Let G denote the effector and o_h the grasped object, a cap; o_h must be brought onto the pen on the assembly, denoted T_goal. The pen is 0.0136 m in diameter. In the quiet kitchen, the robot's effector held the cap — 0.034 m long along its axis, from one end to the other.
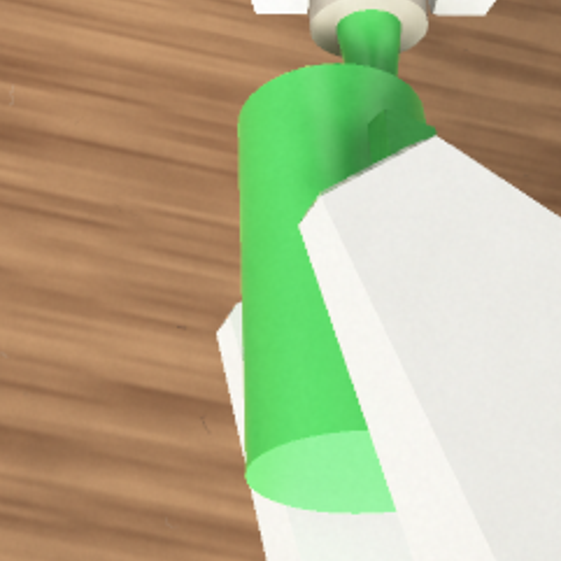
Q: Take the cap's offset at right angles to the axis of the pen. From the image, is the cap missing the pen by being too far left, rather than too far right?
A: Yes
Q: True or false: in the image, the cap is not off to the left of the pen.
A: False
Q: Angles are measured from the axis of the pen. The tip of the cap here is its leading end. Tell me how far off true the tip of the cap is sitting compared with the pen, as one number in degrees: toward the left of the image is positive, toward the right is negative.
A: 3°
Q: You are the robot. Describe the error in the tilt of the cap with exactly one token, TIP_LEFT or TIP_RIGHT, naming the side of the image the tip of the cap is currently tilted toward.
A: TIP_LEFT
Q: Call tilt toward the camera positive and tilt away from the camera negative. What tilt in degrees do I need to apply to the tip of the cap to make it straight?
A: +8°
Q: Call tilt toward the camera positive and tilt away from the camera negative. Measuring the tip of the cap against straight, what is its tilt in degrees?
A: -8°
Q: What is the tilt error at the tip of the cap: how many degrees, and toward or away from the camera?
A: 8° away from the camera
